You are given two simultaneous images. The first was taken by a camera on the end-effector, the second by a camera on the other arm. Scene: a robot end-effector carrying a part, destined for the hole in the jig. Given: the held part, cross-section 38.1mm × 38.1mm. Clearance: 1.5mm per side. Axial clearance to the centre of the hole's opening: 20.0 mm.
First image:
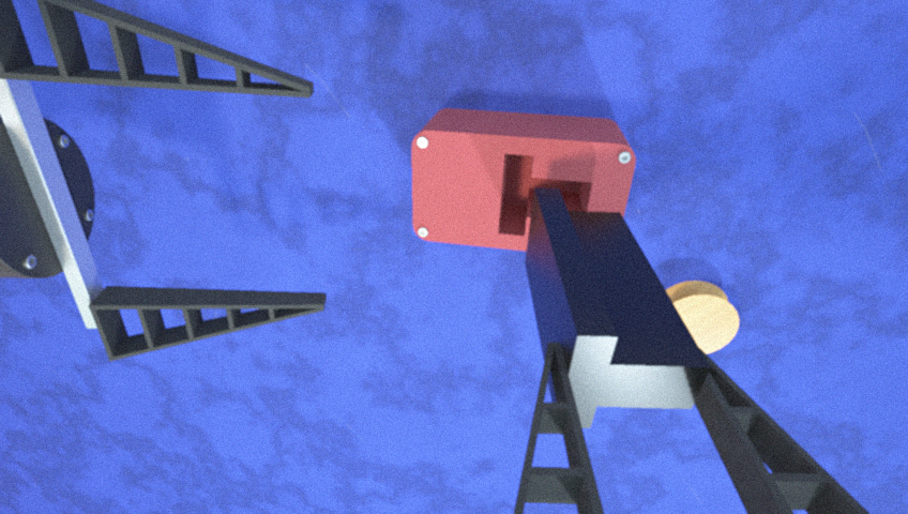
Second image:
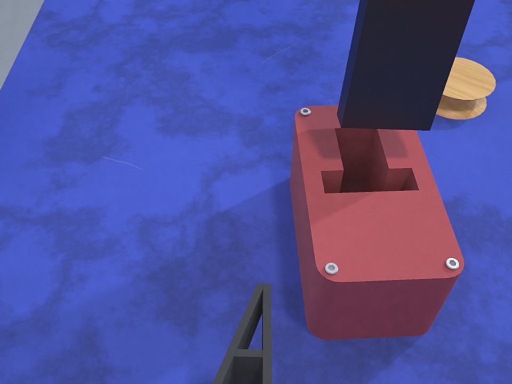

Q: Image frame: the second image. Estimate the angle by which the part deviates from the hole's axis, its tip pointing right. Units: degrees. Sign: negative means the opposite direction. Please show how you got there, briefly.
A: Tip at (375, 105)
30 mm back along its center line: (391, 41)
If it were straight, that would be at (388, 47)
The difference has a component of 1.9 px right
At about 2.53 px/mm, that's 1.9 / 2.53 = 0.8 mm
Its tail end leans asin(0.8 / 30) = 2° that way, so its tip points left
Answer: -2
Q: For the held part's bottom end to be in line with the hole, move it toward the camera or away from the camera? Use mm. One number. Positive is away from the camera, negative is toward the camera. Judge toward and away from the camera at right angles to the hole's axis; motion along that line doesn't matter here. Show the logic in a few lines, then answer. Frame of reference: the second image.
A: The second image: tip at (375, 105), hole at (363, 157)
The first image: tip at (572, 228), hole at (544, 199)
Let g be the gap along the axis, d the offset away from the second image's camera, and s the offset to the right in the second image
s ≈ 0.1 mm
In the second image it looks 23.8 mm out along the axis: 0.72 g + 0.7 d = 23.8
In the first image it looks 12.0 mm across the axis (right is positive): 0.89 d - 0.45 s = 12.0
Solving: g = 19.9 mm, d = 13.5 mm
Answer: -13.5
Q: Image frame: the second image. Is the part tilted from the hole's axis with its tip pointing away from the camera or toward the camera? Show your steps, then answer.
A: Tip at (375, 105)
30 mm back along its center line: (391, 41)
If it were straight, that would be at (388, 47)
The difference has a component of 6.9 px away from the camera
At about 1.38 px/mm, that's 6.9 / 1.38 = 5.0 mm
Its tail end leans asin(5.0 / 30) = 10° that way, so its tip points toward the camera
Answer: Toward
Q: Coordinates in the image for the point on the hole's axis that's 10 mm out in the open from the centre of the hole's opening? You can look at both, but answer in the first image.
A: (544, 207)
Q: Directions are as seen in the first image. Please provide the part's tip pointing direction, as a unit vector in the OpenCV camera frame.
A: [0.01, -0.56, 0.83]
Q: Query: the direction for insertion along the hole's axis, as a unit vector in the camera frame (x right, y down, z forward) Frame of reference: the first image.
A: [0.16, -0.48, 0.86]
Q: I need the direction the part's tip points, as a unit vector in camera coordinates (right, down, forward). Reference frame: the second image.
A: [-0.07, 0.76, 0.65]
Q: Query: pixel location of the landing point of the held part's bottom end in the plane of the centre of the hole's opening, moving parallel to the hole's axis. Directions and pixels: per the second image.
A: (368, 138)
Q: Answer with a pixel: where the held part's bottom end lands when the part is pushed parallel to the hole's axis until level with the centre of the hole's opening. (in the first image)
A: (570, 210)
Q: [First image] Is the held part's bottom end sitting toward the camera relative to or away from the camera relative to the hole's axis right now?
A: Away
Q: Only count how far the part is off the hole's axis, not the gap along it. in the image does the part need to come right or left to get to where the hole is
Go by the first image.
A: left
